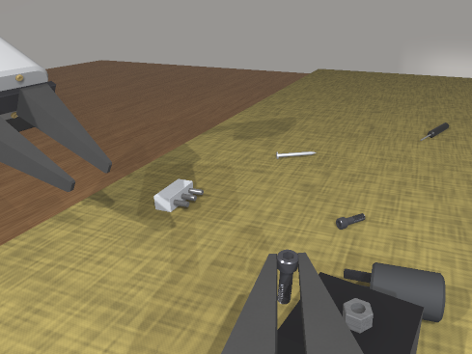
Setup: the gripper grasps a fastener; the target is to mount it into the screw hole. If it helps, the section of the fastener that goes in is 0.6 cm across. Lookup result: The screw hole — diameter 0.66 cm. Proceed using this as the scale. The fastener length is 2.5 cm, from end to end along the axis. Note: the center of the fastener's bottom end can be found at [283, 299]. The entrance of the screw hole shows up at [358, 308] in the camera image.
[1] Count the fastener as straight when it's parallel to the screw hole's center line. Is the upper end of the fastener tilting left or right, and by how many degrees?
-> Right, 4 degrees
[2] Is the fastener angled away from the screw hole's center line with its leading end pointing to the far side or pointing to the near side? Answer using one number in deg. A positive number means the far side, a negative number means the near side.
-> 4
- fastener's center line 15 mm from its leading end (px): [286, 273]
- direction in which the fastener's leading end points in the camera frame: [-0.08, 0.90, 0.42]
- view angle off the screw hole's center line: 48 deg
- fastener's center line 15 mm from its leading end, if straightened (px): [284, 272]
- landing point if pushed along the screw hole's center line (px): [283, 303]
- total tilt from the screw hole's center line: 6 deg
